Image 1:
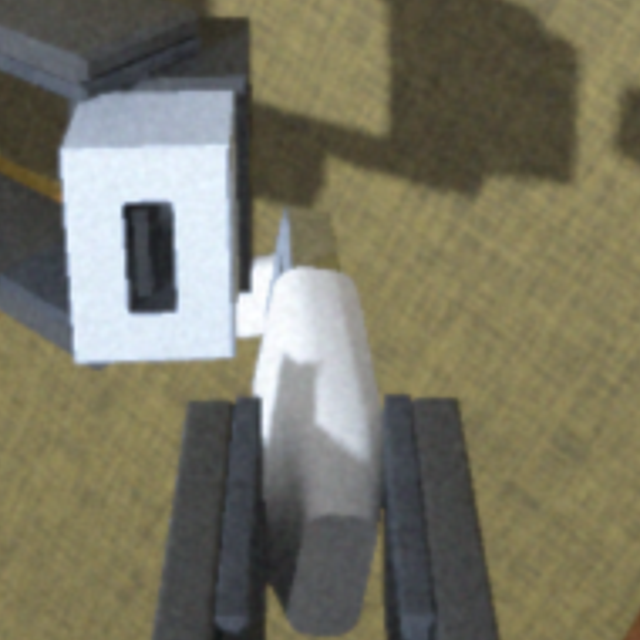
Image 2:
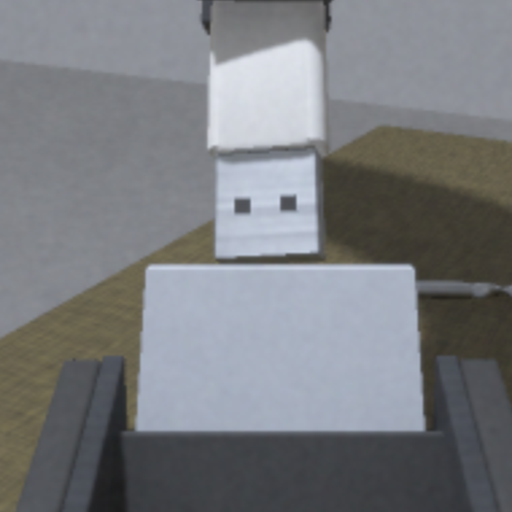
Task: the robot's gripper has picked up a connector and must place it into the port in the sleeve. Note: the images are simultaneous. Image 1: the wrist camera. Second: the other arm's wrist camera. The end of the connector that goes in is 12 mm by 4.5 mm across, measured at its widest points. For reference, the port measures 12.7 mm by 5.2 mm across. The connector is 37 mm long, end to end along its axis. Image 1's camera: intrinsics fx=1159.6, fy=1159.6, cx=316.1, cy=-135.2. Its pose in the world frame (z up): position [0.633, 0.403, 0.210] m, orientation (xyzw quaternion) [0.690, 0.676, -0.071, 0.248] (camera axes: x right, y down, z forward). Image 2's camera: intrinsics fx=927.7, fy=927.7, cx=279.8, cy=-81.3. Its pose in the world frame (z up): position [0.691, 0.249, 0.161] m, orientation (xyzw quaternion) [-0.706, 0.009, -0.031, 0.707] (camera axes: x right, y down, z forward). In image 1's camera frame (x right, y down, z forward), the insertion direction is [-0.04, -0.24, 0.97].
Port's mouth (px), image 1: (150, 258)
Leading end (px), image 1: (296, 262)
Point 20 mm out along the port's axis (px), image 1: (125, 394)
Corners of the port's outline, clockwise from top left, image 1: (121, 201), (173, 200), (178, 313), (127, 315)
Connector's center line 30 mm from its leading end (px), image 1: (322, 494)
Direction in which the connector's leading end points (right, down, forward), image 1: [-0.08, -0.22, 0.97]
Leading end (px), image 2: (270, 261)
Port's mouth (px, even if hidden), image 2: (280, 276)
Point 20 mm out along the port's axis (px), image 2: (280, 76)
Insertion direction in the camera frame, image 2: [0.00, 0.88, -0.47]
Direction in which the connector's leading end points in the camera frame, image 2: [0.01, 0.86, -0.51]
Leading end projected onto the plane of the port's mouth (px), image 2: (270, 292)
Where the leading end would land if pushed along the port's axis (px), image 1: (295, 243)

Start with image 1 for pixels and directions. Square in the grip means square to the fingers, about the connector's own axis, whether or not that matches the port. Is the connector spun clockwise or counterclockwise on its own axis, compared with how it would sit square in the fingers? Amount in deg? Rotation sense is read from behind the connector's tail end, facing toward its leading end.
Clockwise, 11°

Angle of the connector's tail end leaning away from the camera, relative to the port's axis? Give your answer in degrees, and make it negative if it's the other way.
-1

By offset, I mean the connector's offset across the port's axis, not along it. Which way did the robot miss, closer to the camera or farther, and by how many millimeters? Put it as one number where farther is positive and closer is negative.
-2.5 mm

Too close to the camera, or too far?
Too close.

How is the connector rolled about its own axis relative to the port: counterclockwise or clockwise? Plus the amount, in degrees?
Clockwise, 11°

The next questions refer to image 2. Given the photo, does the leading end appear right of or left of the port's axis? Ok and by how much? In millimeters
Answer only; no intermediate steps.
Left, 1.0 mm

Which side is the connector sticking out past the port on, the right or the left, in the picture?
left
